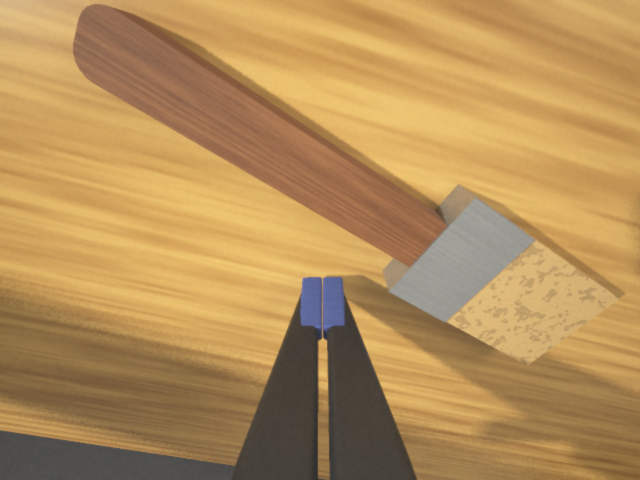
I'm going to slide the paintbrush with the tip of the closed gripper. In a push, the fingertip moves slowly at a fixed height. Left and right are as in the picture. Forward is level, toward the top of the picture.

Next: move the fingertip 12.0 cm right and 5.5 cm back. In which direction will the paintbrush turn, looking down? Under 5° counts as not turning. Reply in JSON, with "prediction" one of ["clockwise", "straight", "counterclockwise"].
{"prediction": "straight"}

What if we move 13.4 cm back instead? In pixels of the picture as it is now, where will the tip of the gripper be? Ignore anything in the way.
(321, 475)

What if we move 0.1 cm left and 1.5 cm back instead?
(320, 315)

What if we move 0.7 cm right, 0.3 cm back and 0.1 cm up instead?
(341, 290)

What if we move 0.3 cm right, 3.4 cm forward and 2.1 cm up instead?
(335, 223)

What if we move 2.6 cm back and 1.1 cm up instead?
(322, 357)
